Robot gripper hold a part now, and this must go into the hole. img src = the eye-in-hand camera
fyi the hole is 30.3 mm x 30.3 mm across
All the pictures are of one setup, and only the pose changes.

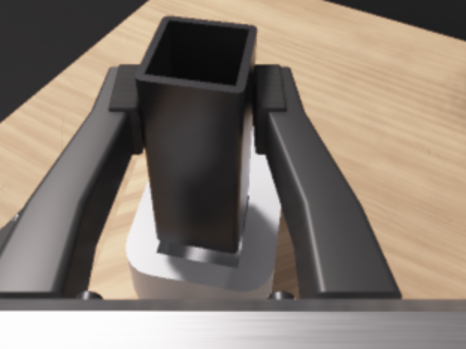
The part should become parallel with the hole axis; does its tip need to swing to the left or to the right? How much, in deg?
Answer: 0 degrees
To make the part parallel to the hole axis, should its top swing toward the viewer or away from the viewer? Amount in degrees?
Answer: 0 degrees
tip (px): [204, 209]
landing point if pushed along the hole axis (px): [204, 222]

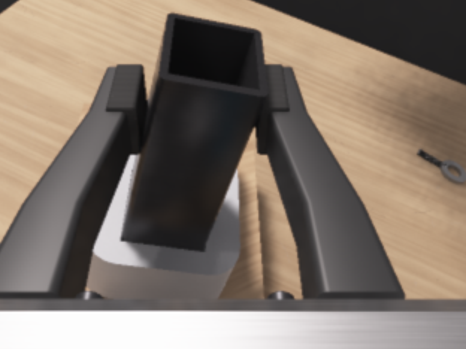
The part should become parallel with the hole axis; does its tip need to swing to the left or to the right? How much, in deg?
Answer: 0 degrees
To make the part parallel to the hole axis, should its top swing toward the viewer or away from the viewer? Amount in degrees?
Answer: 0 degrees
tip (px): [166, 207]
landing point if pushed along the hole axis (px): [166, 208]

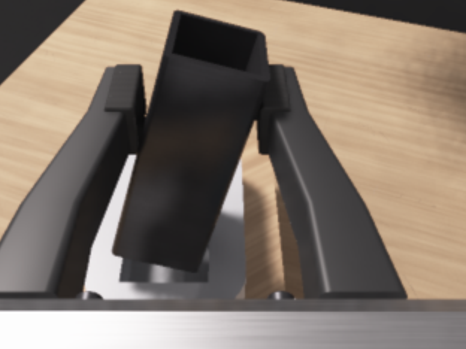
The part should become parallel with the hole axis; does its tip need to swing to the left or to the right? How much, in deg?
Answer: right, 17 degrees
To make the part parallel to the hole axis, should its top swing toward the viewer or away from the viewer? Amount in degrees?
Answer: toward, 7 degrees
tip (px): [160, 228]
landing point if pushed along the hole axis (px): [162, 238]

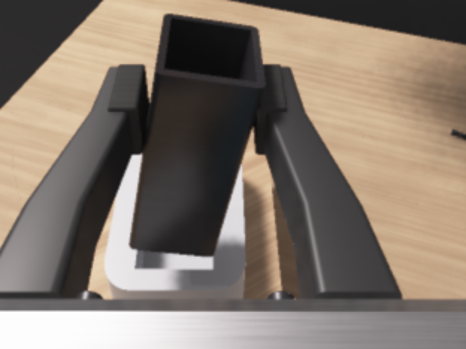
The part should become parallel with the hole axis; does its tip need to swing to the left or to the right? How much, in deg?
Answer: right, 11 degrees
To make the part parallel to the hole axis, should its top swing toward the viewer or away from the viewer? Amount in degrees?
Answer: toward, 2 degrees
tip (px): [174, 215]
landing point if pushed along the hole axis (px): [177, 252]

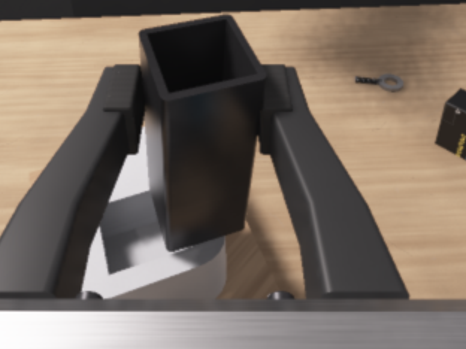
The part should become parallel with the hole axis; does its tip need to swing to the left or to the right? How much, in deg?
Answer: right, 3 degrees
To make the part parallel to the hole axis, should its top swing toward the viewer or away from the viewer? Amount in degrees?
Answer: away, 8 degrees
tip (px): [195, 204]
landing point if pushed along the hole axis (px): [196, 211]

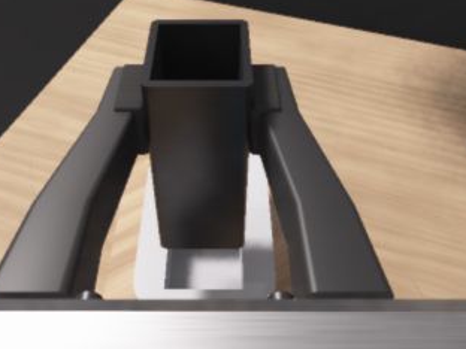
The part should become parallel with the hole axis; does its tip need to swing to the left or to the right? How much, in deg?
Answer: 0 degrees
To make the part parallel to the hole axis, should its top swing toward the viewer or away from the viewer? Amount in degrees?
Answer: 0 degrees
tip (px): [203, 210]
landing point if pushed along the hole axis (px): [204, 251]

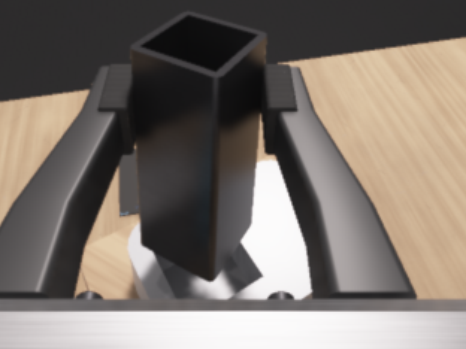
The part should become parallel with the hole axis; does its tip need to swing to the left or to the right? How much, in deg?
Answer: right, 2 degrees
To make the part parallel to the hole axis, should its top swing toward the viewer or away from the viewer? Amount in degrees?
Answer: toward, 10 degrees
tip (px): [197, 232]
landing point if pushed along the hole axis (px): [198, 250]
